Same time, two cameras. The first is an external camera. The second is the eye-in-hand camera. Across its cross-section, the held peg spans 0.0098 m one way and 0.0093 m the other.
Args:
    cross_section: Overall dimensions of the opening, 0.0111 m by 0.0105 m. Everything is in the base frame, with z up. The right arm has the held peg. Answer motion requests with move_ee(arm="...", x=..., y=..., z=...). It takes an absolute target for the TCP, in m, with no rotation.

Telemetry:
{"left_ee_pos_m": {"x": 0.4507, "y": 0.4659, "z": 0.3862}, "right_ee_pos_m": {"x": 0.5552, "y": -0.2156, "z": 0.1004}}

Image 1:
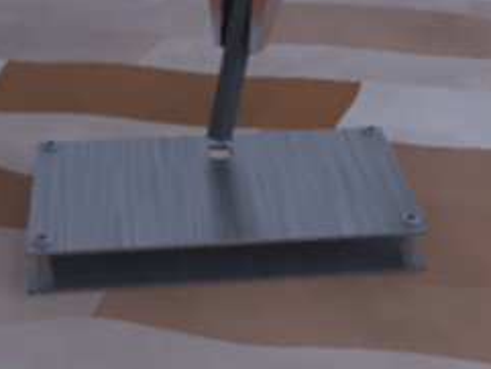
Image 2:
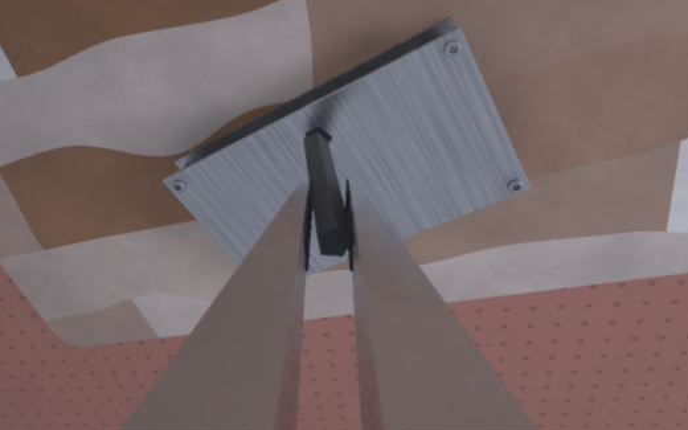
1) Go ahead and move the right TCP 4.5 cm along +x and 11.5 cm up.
move_ee(arm="right", x=0.6002, y=-0.2156, z=0.2154)
